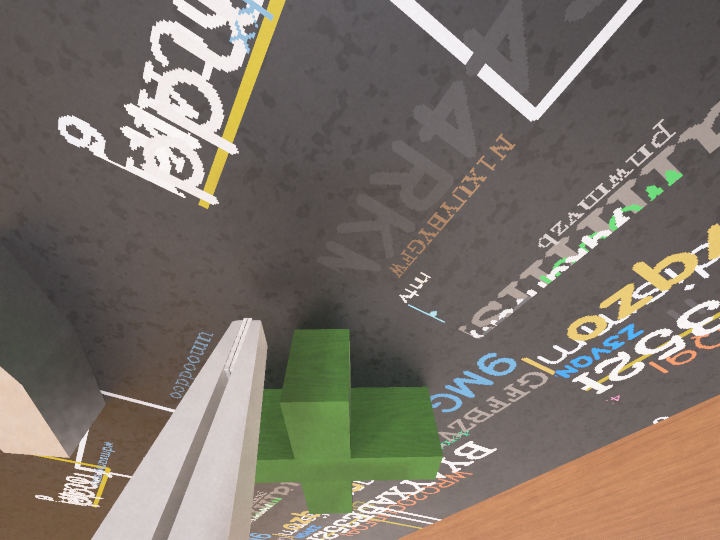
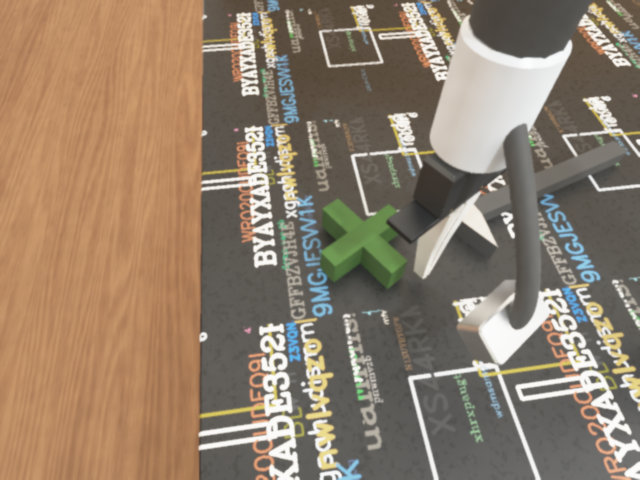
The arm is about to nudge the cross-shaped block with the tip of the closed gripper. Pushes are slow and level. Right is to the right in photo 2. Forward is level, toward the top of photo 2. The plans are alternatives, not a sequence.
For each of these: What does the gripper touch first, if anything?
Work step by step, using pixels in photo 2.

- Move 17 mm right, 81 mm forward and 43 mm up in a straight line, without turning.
Path of the gripper's tip: (420, 273) to (436, 178)
Height above the table: 11 mm to 54 mm
Nothing is in the way.
Answer: Nothing

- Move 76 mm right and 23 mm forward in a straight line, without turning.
Path of the gripper's tip: (420, 273) to (495, 253)
Height above the table: 11 mm to 11 mm
After 72 mm, a finger hits the hammer at (491, 241).
Answer: The hammer

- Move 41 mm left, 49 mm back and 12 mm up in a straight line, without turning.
Path of the gripper's tip: (420, 273) to (383, 315)
Height above the table: 11 mm to 23 mm
Nothing is in the way.
Answer: Nothing

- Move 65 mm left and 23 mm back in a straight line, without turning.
Path of the gripper's tip: (420, 273) to (353, 294)
Height above the table: 11 mm to 11 mm
After 16 mm, a finger hits the cross-shaped block at (407, 260).
Answer: The cross-shaped block

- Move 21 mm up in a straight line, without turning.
Path of the gripper's tip: (420, 273) to (425, 261)
Height above the table: 11 mm to 32 mm
Nothing is in the way.
Answer: Nothing
